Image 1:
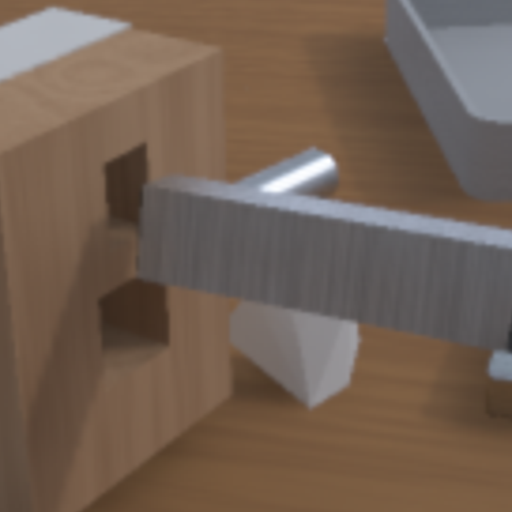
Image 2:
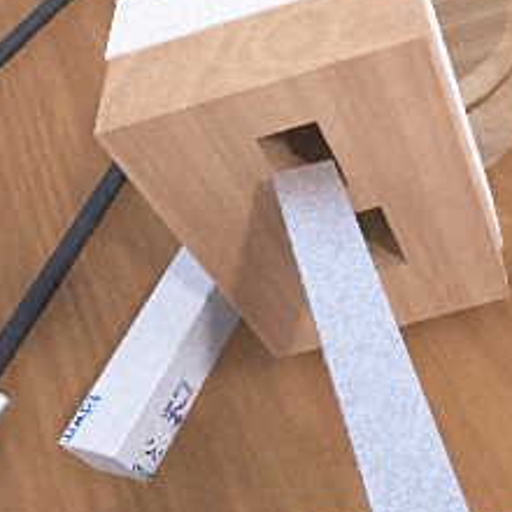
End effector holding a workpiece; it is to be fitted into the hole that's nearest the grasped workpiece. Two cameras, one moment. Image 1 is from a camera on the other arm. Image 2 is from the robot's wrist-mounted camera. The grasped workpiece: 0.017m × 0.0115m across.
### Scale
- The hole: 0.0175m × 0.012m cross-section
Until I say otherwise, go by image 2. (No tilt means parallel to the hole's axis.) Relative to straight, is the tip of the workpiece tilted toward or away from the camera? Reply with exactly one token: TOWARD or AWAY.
AWAY

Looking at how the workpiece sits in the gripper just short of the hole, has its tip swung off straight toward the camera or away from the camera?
Its tip has swung 4° away from the camera.

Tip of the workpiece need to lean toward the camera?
Yes

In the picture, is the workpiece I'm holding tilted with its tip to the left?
Yes

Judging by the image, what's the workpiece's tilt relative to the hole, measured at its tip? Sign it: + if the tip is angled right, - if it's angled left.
-11°

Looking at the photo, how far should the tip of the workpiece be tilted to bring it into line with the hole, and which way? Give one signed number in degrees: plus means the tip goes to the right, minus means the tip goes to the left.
11°

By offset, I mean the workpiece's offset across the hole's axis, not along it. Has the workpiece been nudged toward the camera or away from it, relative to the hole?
Away from it

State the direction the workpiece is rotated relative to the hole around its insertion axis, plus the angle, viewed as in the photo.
clockwise, 13°

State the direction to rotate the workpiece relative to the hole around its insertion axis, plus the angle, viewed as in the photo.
counterclockwise, 13°

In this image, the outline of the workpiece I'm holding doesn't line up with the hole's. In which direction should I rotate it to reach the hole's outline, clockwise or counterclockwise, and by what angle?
Counterclockwise, 13°.
